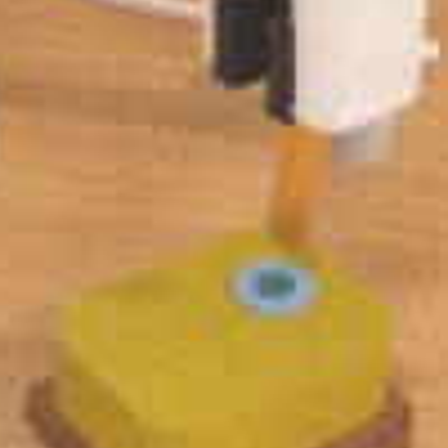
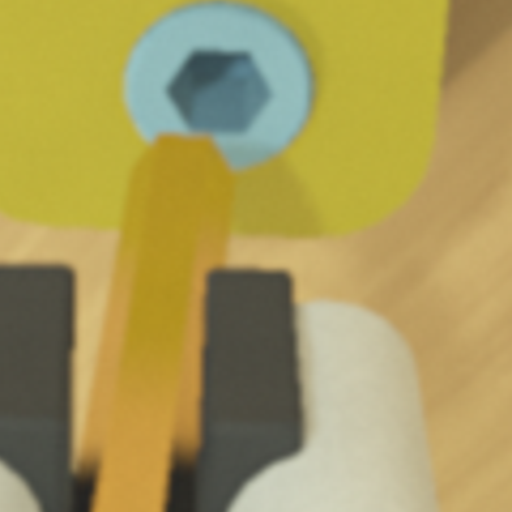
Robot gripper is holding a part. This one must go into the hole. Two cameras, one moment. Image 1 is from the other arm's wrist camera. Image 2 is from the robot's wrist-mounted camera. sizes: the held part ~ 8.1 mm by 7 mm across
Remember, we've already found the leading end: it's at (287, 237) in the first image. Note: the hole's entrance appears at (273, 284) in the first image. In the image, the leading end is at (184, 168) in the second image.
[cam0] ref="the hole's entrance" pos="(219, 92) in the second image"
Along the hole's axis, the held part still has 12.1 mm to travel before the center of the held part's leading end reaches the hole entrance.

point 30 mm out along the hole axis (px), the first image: (287, 147)
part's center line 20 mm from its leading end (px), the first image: (303, 144)
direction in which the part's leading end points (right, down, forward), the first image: [-0.05, 0.74, 0.67]
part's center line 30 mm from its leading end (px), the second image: (147, 417)
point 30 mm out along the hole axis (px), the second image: (207, 301)
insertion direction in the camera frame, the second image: [0.01, -0.50, 0.87]
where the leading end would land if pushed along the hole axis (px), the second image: (190, 91)
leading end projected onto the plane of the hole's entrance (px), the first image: (281, 290)
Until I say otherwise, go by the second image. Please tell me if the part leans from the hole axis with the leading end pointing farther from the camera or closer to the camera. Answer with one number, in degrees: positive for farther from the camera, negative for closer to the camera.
-2.2
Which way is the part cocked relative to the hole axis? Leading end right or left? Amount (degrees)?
right, 2.3°
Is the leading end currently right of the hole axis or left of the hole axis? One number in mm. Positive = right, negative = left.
-2
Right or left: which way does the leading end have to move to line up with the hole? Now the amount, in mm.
right, 2 mm
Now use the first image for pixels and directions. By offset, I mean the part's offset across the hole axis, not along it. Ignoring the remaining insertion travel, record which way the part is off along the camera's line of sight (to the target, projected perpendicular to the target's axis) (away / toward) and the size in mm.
Toward, 2 mm
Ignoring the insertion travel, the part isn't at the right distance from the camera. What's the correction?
Move it farther from the camera.
